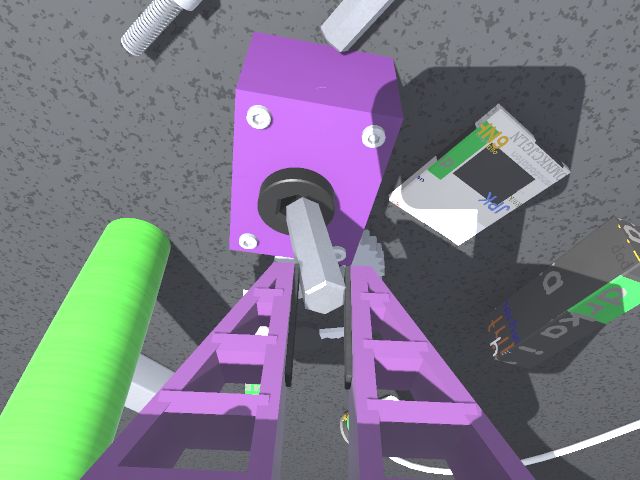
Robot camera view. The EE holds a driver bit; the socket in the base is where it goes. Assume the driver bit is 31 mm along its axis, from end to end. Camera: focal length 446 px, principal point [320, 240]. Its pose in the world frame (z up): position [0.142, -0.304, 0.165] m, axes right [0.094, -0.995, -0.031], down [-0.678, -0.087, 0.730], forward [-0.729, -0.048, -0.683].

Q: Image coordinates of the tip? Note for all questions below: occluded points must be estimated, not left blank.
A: [302, 211]
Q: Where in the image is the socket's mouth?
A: [296, 210]
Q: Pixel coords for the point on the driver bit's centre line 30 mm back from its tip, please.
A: [325, 296]
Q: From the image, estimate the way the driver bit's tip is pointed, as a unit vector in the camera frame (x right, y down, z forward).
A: [-0.18, -0.60, 0.78]
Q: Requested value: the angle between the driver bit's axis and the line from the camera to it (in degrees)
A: 35 degrees
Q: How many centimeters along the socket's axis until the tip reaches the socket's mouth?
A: 0.36 cm
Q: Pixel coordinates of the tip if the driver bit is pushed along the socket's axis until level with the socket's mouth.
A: [302, 201]
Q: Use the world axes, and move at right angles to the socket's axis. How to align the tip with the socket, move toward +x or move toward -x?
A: -x
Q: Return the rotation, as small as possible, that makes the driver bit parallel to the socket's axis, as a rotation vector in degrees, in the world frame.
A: [-11, -10, 0]
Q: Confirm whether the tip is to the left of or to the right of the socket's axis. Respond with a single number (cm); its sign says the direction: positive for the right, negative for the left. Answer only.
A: 0.16
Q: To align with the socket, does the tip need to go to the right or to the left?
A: left
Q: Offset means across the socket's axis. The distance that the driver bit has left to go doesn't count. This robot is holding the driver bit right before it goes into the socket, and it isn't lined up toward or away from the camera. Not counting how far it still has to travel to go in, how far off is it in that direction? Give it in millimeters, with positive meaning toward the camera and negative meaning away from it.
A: +3.2 mm
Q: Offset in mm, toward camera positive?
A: 3.2 mm
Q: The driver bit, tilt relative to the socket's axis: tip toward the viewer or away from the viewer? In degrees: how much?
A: away, 10 degrees
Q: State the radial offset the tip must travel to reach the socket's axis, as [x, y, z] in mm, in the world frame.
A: [-3.2, 1.6, 0.0]
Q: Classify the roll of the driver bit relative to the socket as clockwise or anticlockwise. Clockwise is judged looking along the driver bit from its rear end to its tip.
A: anticlockwise
